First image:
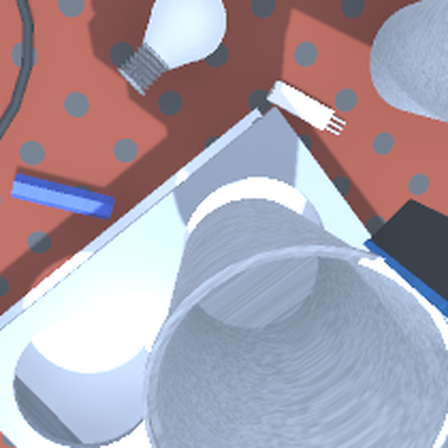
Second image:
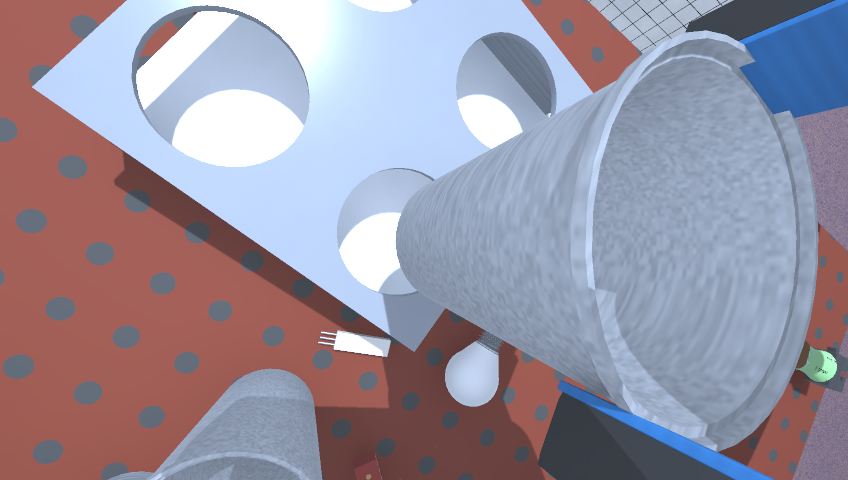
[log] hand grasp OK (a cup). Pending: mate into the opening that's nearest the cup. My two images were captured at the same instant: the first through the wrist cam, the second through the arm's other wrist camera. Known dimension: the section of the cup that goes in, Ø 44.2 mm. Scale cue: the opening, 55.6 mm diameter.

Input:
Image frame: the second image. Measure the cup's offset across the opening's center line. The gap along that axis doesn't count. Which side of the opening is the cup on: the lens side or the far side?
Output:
the far side
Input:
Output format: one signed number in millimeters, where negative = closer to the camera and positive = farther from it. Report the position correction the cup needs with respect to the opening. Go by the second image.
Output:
-9.5
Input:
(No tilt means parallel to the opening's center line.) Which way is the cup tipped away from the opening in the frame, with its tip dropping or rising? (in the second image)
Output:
dropping
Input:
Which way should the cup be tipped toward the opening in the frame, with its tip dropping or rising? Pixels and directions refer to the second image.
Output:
rising
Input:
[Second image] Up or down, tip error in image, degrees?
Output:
Down 4°
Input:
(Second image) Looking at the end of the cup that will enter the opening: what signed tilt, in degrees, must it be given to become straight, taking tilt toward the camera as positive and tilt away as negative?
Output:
-4°
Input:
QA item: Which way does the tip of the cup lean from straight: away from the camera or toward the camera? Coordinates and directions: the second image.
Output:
The tip leans 4° toward the camera.
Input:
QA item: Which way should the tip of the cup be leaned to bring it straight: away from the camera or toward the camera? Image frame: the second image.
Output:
The tip should be leaned 4° away from the camera.
